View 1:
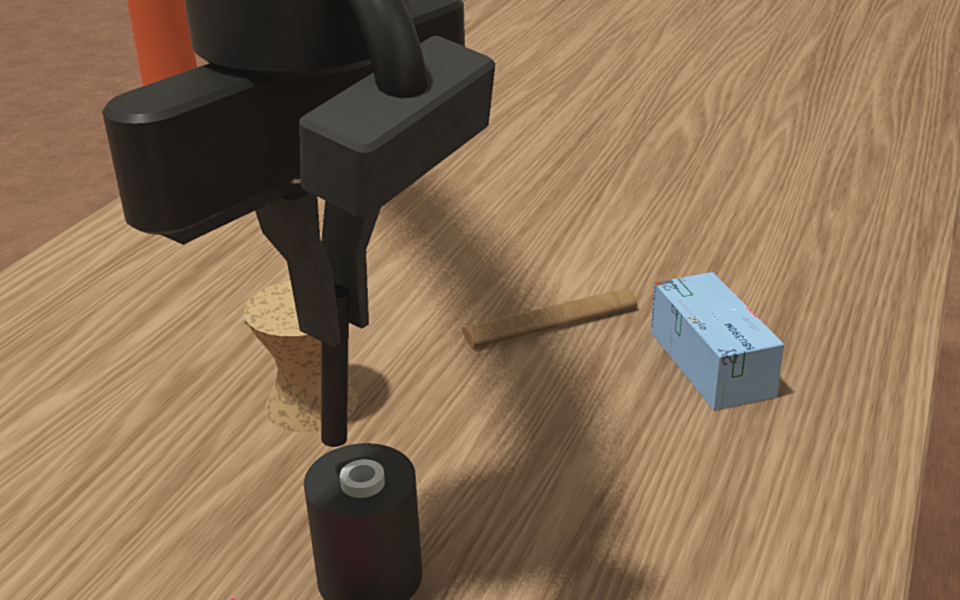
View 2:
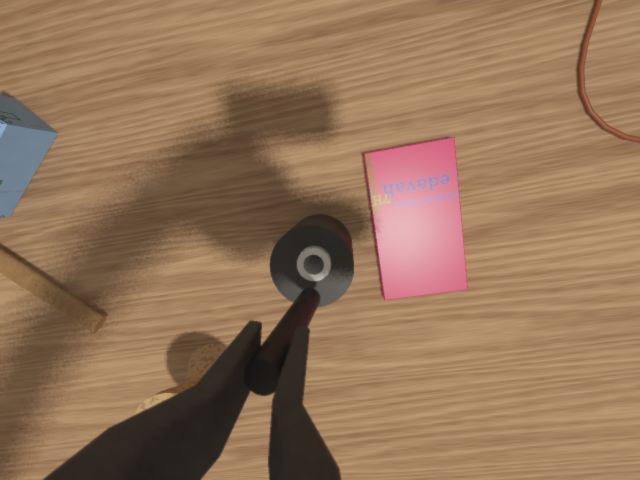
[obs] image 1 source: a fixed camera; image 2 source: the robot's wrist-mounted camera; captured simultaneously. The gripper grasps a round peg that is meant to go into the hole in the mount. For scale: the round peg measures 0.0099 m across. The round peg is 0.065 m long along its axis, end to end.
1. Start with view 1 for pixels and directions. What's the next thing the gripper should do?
Swing the round peg's tail end 6 degrees to the left, pivoting on its tip. Shift the round peg 9.1 mm to the right and 9.3 mm toward the viewer. Then slide it straight in.
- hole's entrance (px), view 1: (362, 473)
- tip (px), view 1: (334, 439)
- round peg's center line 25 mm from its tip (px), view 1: (334, 385)
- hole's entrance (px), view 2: (313, 264)
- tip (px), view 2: (310, 298)
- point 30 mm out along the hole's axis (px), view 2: (305, 285)
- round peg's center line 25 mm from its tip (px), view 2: (297, 318)
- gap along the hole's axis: 10.9 mm
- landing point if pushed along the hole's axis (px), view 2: (312, 289)
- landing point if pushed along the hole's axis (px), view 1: (336, 461)

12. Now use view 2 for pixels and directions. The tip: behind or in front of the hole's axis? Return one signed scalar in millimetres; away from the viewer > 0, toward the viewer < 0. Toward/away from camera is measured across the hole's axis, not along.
12.4

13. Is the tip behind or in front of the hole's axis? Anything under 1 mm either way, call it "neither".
behind
